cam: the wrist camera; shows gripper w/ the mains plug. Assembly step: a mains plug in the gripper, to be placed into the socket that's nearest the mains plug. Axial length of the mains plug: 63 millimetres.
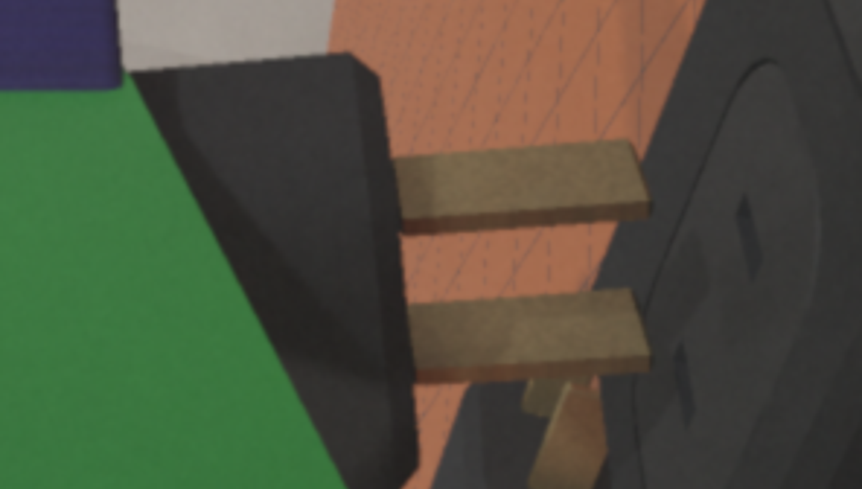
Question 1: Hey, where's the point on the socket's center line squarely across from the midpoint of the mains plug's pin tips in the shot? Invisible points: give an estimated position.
[637, 294]
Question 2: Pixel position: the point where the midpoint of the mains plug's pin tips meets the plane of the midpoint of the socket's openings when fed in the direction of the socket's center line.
[722, 273]
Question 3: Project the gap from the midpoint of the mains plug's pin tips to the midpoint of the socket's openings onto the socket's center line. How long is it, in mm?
5.0 mm
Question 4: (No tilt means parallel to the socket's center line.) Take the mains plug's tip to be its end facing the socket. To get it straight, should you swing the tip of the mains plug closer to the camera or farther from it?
farther
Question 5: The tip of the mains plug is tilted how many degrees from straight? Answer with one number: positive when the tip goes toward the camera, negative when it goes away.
+7°
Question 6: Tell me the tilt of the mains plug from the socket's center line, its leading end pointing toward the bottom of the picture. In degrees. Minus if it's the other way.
-18
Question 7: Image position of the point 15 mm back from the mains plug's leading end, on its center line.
[409, 271]
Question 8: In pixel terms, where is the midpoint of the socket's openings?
[715, 312]
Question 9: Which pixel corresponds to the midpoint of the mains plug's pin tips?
[644, 255]
